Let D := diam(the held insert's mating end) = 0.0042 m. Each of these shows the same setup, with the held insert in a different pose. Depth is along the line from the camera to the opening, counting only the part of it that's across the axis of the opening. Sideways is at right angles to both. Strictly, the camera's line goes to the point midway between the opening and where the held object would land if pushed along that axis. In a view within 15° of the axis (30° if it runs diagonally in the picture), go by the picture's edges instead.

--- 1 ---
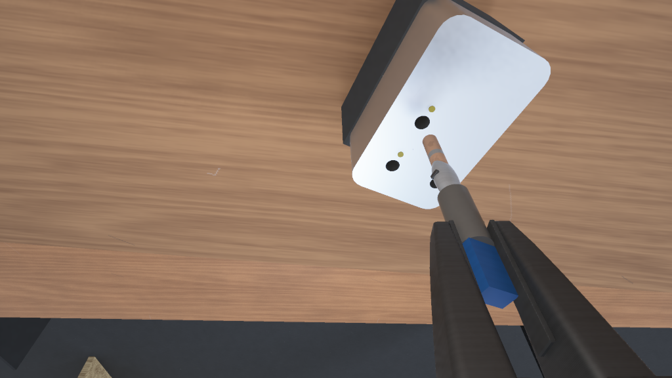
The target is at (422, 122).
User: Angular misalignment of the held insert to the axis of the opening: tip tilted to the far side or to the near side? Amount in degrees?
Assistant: 0.1° to the far side
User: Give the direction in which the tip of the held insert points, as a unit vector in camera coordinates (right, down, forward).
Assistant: [-0.01, -0.62, 0.78]
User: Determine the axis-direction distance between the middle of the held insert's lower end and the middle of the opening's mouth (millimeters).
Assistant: 10.6

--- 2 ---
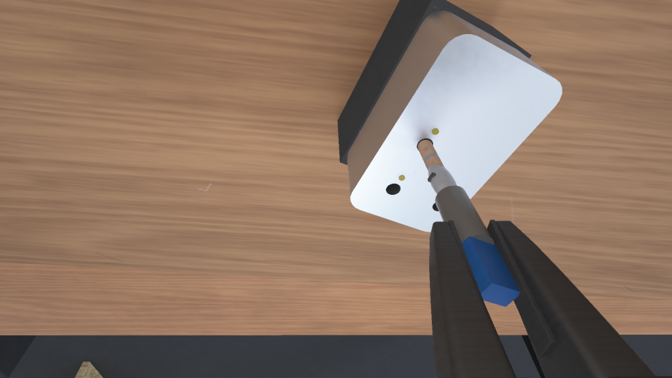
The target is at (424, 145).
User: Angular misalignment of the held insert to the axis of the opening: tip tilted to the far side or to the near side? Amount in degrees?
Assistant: 2.5° to the far side
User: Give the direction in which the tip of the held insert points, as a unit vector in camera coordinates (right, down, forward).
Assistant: [-0.04, -0.59, 0.81]
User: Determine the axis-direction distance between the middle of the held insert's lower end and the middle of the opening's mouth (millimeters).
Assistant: 0.3

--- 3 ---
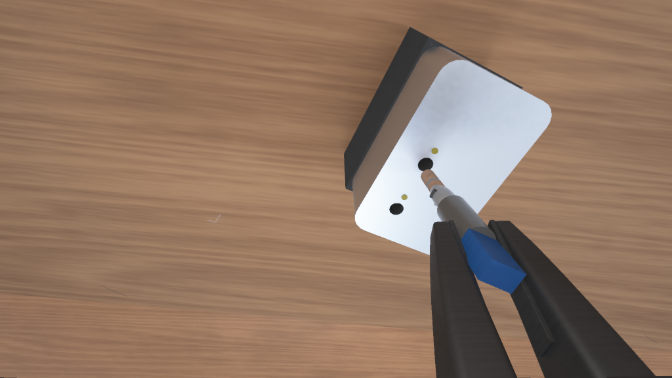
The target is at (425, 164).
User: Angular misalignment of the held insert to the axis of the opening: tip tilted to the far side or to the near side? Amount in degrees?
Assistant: 8.4° to the far side
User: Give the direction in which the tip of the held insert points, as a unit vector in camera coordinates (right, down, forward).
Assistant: [0.01, -0.35, 0.94]
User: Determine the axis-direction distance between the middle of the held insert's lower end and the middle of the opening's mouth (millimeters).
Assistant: 3.3

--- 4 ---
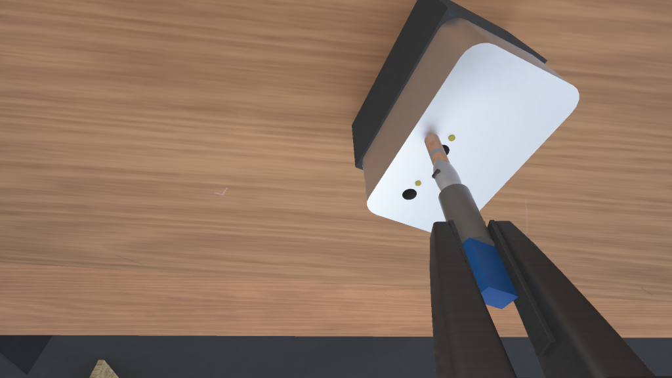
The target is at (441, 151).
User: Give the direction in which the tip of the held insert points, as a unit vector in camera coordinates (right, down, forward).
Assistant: [0.00, -0.63, 0.78]
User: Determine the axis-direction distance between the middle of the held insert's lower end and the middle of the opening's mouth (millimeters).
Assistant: 0.2

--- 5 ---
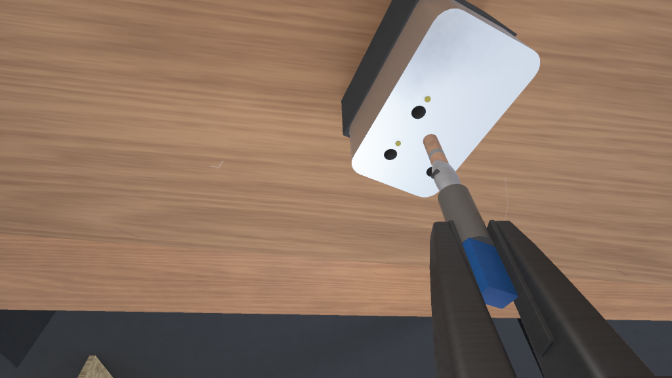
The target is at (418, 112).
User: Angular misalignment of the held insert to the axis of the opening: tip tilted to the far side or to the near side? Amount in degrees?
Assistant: 0.0°
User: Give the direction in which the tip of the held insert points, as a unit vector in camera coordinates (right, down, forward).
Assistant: [-0.01, -0.63, 0.78]
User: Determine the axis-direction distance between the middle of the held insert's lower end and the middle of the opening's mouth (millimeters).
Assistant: 17.5

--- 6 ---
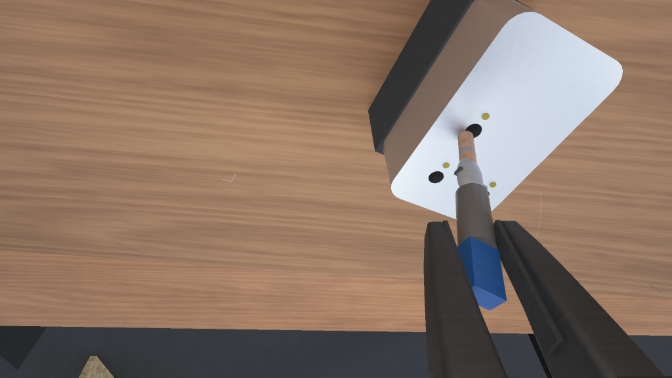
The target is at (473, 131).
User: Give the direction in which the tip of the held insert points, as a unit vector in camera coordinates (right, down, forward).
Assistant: [0.21, -0.64, 0.73]
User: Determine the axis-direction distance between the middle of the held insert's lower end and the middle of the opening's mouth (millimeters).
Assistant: 0.6

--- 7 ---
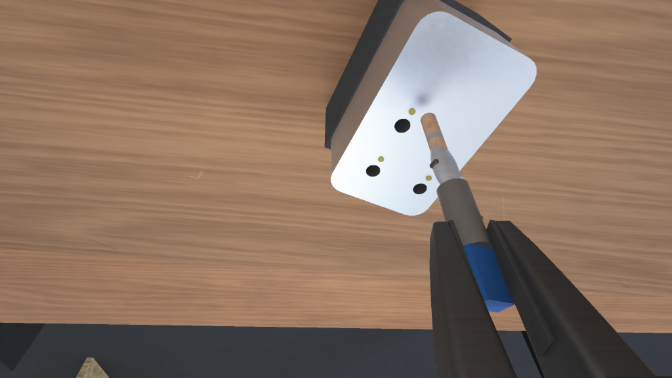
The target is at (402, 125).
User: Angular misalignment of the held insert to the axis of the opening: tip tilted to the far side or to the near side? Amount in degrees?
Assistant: 11.6° to the near side
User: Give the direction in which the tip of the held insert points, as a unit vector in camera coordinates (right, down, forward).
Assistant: [-0.06, -0.77, 0.64]
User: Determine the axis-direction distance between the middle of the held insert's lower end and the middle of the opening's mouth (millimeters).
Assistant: 5.4

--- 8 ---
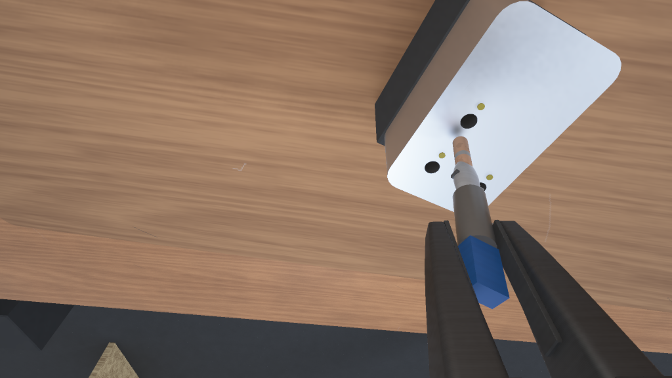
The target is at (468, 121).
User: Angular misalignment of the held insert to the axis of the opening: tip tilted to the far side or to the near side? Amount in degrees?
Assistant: 4.2° to the far side
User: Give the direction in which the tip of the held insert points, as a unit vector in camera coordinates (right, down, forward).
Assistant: [0.19, -0.61, 0.77]
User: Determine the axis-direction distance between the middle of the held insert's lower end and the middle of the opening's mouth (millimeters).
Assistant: 3.2
